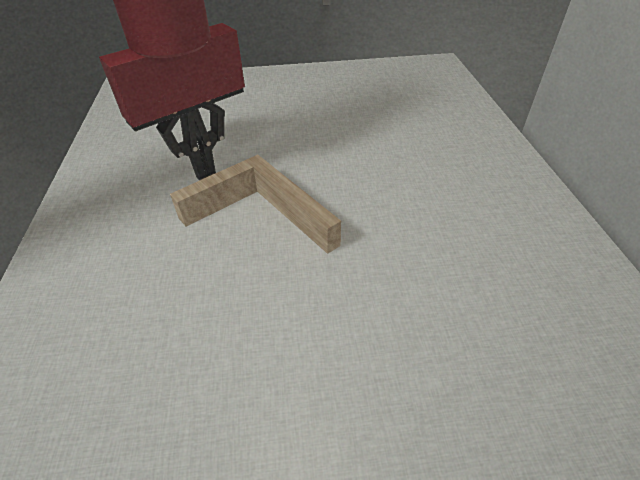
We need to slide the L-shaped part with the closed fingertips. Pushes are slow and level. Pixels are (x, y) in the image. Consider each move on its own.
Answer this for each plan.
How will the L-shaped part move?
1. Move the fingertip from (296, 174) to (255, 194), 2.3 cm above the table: It slides along with almost no turn.
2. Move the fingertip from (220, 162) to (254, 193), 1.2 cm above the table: It slides along with almost no turn.
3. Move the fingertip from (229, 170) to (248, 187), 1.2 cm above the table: It slides along with almost no turn.
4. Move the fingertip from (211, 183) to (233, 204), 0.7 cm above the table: It slides, and turns counterclockwise by about 5° (seen from above).
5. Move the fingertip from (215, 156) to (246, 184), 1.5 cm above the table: It slides along with almost no turn.
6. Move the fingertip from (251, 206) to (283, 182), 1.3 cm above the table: It slides along with almost no turn.
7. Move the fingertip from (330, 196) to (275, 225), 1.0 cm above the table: It slides, and turns clockwise by about 30° (seen from above).
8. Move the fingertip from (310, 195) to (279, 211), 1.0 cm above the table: It slides, and turns clockwise by about 15° (seen from above).
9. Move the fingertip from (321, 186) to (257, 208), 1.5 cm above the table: It slides, and turns clockwise by about 15° (seen from above).
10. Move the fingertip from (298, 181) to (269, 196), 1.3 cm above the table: It slides along with almost no turn.
